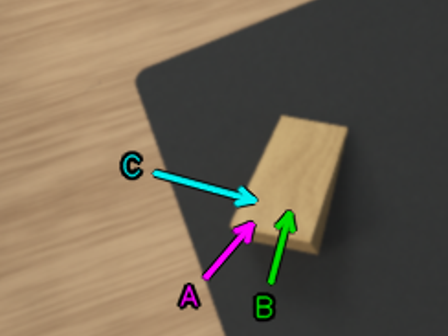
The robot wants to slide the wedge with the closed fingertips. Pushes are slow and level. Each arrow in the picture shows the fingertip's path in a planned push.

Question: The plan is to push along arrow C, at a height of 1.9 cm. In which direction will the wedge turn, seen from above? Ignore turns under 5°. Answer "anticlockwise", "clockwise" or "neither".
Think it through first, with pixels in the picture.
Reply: The push goes from [155, 173] to [253, 200].
In the picture, it goes mostly right.
The center of mass is at [291, 193]. Projected to the push's height, it's at [288, 189].
The push's line passes below the center of mass.
Pushing right, below the center of mass, turns it counterclockwise.
Answer: anticlockwise
